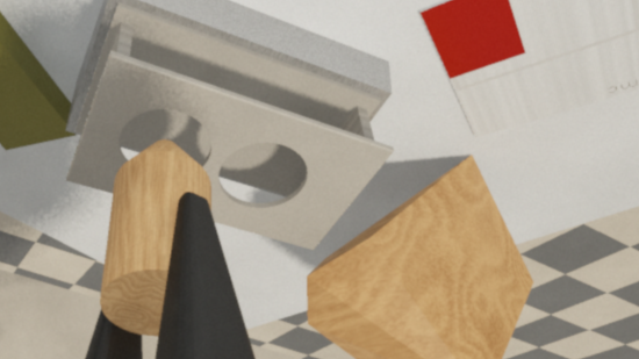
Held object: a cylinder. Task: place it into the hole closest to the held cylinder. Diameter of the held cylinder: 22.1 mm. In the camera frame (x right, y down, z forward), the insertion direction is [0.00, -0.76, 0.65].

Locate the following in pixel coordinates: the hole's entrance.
(165, 146)
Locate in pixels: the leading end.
(164, 149)
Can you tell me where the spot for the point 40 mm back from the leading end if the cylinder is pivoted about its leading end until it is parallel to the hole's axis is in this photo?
(157, 280)
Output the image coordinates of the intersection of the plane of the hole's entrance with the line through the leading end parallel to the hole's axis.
(165, 146)
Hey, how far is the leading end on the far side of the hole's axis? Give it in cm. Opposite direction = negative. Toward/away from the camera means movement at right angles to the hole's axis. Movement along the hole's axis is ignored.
-0.02
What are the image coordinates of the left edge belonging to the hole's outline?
(118, 143)
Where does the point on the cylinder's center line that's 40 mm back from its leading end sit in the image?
(157, 280)
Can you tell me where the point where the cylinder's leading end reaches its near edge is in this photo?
(165, 139)
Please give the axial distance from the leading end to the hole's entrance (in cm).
0.13 cm
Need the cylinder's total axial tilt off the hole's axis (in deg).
0°
